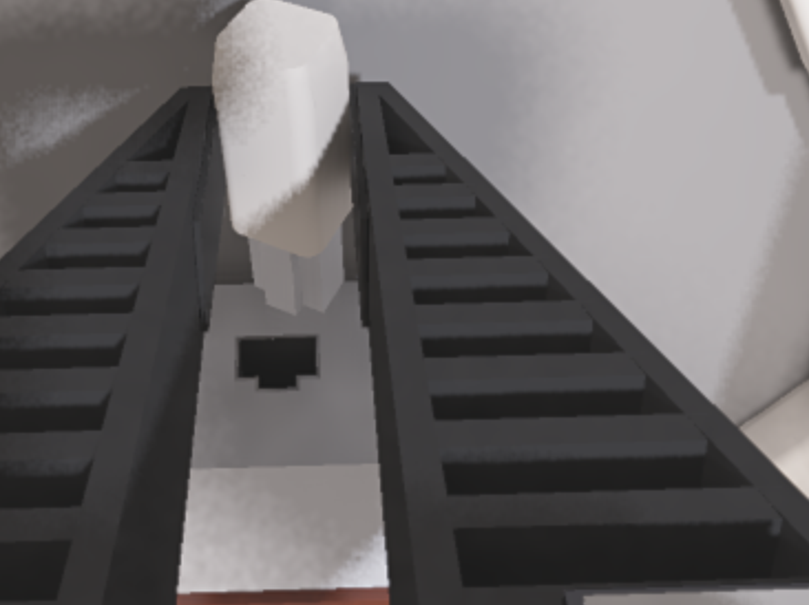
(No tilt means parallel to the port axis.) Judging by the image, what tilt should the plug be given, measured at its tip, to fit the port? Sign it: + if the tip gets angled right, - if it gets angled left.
-1.6°
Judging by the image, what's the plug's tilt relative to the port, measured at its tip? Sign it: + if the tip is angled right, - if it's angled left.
1.6°
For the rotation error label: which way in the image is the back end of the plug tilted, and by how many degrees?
Left, 1.6°
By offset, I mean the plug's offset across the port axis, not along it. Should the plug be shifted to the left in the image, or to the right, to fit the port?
It should be shifted to the left.
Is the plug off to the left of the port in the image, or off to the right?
It's off to the right.
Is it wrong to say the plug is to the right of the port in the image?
No
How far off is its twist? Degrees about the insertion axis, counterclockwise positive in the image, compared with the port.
-28.8
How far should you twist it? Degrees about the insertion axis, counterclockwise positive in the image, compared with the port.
+28.8
